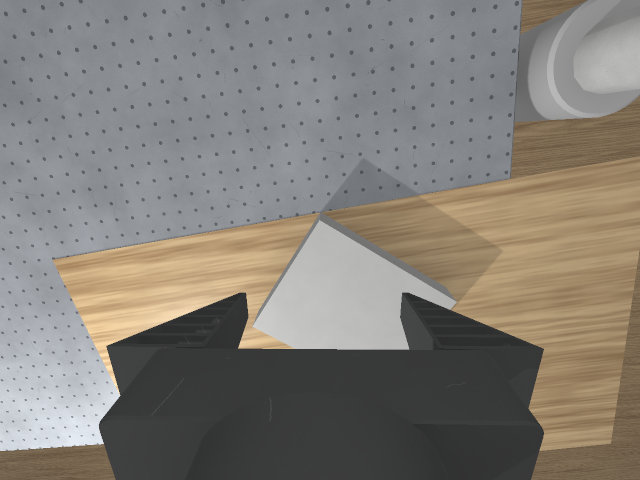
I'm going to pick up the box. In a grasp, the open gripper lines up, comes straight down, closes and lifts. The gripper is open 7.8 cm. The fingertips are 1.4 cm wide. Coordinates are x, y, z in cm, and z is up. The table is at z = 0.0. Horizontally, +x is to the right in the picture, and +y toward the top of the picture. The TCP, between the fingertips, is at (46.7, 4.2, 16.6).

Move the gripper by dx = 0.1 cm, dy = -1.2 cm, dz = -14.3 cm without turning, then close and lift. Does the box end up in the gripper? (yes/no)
no
